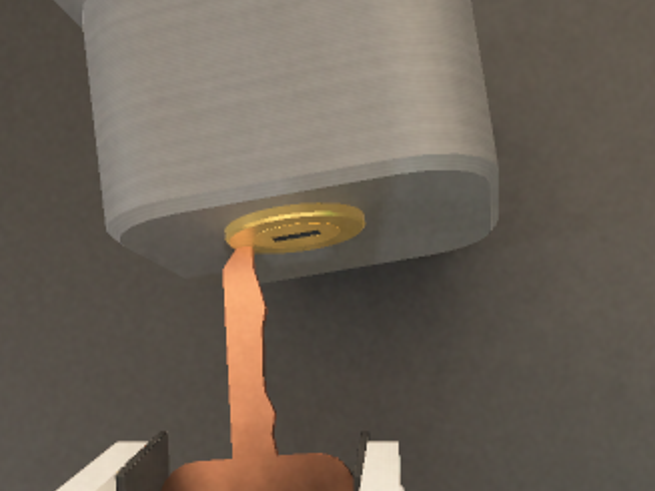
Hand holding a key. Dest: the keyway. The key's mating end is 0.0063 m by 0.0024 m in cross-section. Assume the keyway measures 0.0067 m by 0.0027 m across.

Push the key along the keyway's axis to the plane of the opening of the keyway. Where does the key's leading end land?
[245, 247]

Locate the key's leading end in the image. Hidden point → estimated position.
[245, 248]

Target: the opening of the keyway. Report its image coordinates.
[296, 235]

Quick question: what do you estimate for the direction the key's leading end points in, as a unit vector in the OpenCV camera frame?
[-0.07, -0.99, 0.10]

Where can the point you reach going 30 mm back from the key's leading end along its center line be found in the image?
[257, 462]

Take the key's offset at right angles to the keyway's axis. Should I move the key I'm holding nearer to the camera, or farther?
I should move it nearer.

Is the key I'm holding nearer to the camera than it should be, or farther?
It's farther than it should be.

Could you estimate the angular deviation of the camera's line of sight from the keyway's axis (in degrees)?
75°

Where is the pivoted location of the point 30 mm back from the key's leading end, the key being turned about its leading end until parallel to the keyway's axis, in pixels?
[273, 460]

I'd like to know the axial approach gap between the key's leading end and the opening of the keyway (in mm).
0 mm

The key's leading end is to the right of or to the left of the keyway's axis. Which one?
left

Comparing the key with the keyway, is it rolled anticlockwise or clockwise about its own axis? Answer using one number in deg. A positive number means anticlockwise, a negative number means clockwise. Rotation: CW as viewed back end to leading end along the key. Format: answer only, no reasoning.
-6

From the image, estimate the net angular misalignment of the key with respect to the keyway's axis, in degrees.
4°
